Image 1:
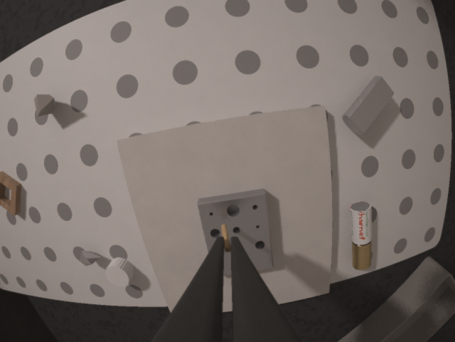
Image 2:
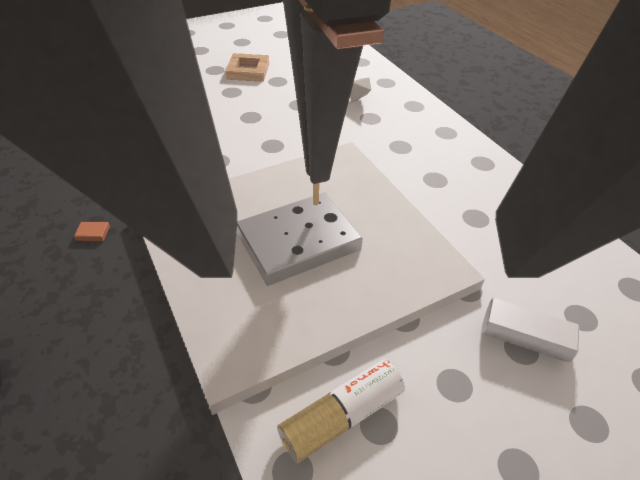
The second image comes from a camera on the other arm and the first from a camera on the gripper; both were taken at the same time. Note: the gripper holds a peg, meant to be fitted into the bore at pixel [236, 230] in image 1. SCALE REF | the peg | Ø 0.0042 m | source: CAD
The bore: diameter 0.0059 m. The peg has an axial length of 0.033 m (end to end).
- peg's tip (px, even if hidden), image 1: (223, 226)
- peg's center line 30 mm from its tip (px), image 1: (227, 247)
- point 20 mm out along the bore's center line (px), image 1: (237, 242)
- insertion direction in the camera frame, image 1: [0.00, -0.23, 0.97]
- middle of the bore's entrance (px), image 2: (308, 225)
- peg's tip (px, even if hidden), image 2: (315, 203)
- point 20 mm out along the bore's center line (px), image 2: (309, 204)
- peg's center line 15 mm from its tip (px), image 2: (316, 188)
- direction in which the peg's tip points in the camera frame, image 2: [-0.02, 0.61, 0.79]
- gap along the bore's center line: 9 mm
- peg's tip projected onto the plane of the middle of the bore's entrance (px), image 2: (315, 213)
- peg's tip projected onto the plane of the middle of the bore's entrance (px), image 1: (224, 221)
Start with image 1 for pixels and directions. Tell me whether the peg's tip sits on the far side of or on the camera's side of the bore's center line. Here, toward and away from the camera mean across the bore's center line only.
camera's side
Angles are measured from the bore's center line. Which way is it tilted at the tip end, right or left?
left
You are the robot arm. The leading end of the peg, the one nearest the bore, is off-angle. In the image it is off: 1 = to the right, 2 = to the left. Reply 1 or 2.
2
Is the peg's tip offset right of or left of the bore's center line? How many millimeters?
left, 10 mm
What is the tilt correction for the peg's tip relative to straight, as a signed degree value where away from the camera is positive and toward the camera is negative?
+2°
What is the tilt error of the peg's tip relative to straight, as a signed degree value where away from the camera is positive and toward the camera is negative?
-2°
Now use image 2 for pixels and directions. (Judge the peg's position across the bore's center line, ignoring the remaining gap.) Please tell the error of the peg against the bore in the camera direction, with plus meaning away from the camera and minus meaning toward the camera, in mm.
+12 mm
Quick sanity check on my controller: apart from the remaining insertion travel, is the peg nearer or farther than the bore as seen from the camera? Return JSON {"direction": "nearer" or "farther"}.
{"direction": "farther"}
